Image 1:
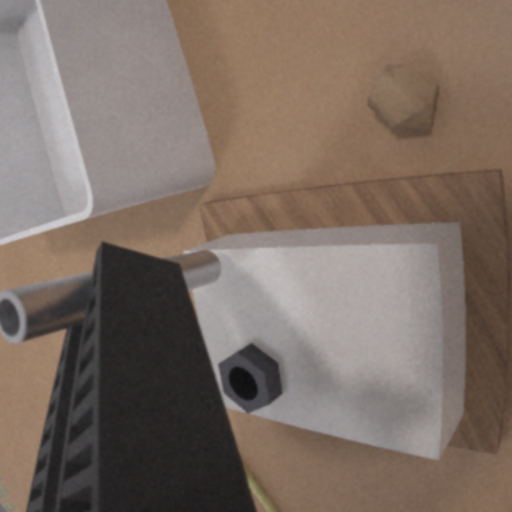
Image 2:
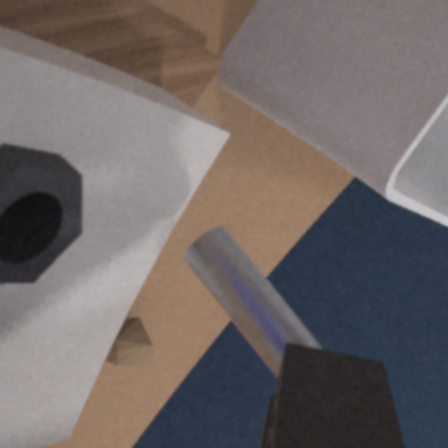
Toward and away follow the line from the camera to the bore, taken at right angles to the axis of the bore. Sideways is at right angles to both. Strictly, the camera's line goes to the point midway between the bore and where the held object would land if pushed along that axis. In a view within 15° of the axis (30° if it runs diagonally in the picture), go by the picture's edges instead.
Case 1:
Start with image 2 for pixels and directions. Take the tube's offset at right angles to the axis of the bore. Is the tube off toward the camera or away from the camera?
away from the camera
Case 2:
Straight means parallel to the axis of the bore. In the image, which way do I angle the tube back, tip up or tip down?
Tip down
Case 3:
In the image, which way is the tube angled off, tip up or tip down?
Tip up
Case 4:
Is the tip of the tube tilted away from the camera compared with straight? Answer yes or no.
no
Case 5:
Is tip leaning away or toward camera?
toward
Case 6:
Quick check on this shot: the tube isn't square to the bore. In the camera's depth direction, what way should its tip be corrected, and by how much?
Away from the camera, 14°
